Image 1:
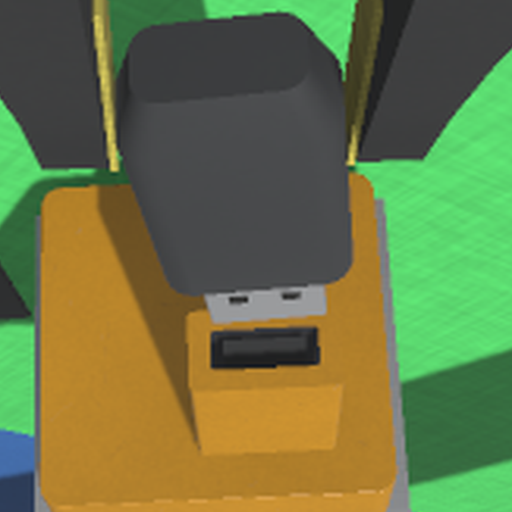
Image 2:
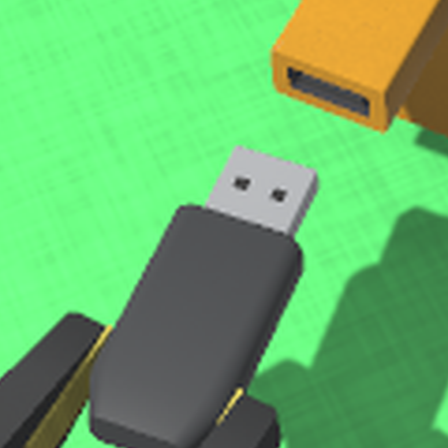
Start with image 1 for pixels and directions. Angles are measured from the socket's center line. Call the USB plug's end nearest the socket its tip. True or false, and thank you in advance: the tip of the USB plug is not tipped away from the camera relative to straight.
False
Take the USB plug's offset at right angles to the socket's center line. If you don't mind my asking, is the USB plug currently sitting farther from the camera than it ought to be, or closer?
closer
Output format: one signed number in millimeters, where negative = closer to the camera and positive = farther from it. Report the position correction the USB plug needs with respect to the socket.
1
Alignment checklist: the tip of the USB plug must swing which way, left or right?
left
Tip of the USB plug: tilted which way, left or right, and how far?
5° to the right
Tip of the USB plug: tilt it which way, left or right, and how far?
5° to the left
